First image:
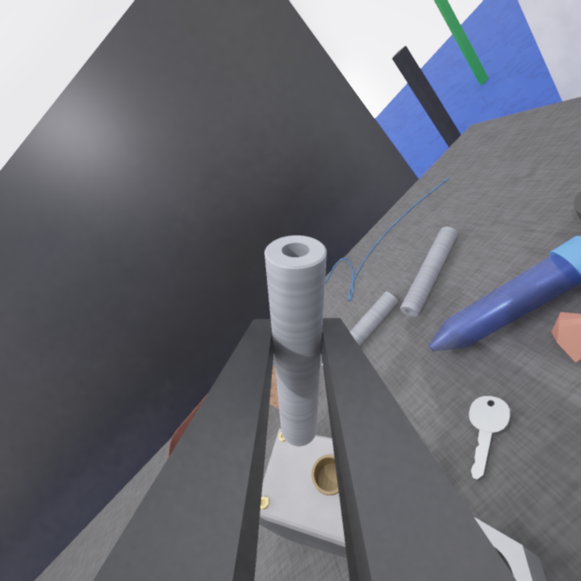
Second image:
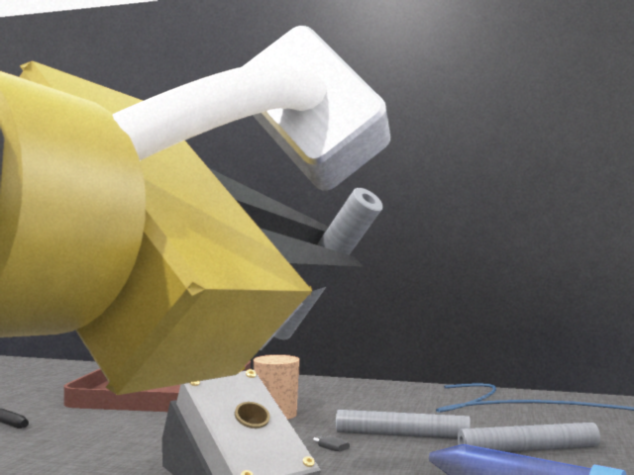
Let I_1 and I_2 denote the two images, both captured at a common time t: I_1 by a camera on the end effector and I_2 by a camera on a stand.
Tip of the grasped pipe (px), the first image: (298, 428)
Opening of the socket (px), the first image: (328, 473)
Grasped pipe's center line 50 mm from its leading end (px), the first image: (297, 356)
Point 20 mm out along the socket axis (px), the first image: (320, 461)
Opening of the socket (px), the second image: (252, 413)
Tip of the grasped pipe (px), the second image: (278, 328)
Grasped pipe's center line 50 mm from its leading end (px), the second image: (324, 262)
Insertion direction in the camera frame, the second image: [-0.26, 0.87, 0.42]
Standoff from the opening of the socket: 58.8 mm
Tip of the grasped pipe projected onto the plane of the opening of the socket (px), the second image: (253, 412)
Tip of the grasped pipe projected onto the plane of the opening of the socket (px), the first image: (328, 471)
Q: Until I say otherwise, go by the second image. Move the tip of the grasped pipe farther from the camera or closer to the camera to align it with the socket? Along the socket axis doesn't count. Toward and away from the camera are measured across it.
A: Closer
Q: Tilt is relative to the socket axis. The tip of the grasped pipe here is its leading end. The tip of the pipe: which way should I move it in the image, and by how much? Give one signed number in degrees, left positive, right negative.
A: -15°
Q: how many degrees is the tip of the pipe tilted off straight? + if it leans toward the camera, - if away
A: -7°
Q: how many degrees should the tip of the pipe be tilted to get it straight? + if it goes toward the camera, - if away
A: +7°
